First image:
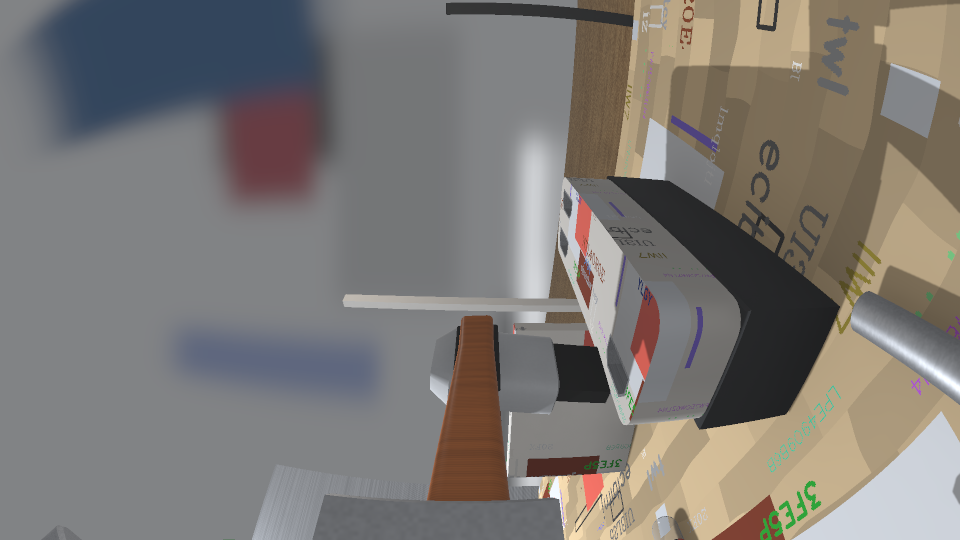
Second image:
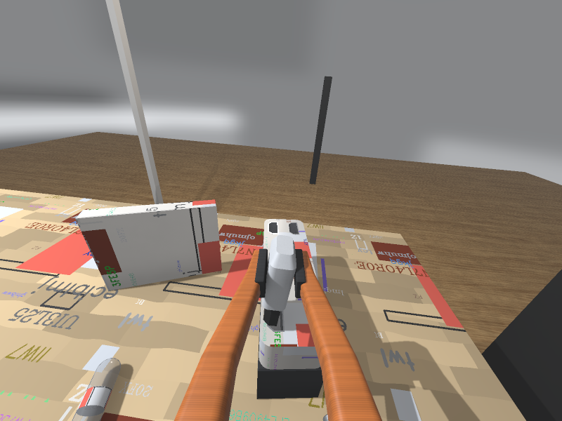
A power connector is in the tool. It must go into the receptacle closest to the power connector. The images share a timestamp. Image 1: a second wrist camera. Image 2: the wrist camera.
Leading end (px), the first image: [600, 377]
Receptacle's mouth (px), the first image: [615, 368]
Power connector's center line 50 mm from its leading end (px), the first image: [453, 365]
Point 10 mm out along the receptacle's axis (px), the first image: [588, 369]
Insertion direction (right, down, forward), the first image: [1.00, 0.02, -0.01]
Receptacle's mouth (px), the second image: [275, 314]
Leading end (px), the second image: [270, 310]
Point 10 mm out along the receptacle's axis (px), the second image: [276, 305]
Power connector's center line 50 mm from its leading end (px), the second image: [282, 253]
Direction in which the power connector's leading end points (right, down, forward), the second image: [-0.17, 0.87, 0.46]
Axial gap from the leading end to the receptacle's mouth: 5.1 mm
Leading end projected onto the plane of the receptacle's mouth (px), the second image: [270, 315]
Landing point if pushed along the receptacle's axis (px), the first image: [614, 377]
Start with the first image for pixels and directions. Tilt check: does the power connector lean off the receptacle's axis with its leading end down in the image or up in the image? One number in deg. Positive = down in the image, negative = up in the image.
4.7
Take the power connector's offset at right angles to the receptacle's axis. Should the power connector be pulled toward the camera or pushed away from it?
pulled
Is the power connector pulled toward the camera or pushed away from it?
pushed
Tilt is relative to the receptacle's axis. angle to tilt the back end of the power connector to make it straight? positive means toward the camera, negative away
-3.2°
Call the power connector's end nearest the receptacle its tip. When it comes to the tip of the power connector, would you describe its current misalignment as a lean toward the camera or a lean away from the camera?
Away
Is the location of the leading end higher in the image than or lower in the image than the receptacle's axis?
Lower
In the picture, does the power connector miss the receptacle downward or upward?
It misses downward in the picture.
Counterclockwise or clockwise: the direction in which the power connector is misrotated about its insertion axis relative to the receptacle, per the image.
clockwise
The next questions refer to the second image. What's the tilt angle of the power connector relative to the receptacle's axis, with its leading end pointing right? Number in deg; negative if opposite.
-5.6
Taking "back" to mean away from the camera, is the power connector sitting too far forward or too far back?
too far forward
